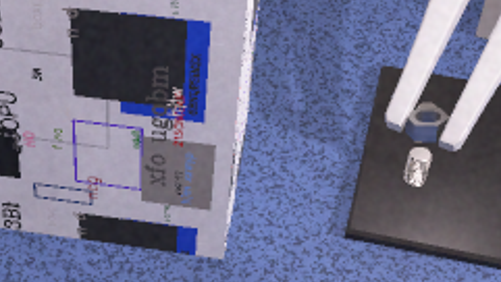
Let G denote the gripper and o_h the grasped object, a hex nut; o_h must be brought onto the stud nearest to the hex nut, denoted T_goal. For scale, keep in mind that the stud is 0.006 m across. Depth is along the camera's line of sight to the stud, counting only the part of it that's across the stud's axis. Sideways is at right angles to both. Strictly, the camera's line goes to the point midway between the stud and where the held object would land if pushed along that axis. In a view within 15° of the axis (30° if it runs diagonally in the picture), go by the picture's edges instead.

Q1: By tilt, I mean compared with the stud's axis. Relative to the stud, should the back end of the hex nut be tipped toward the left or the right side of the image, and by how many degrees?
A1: Toward the right side, 10 degrees

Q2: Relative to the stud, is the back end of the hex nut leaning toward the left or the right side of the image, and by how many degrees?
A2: Toward the left side, 10 degrees

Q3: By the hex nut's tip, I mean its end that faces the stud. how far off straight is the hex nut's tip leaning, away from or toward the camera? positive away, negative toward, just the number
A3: -11°

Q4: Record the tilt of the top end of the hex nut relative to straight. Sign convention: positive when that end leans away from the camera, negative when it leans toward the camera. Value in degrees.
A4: 11°
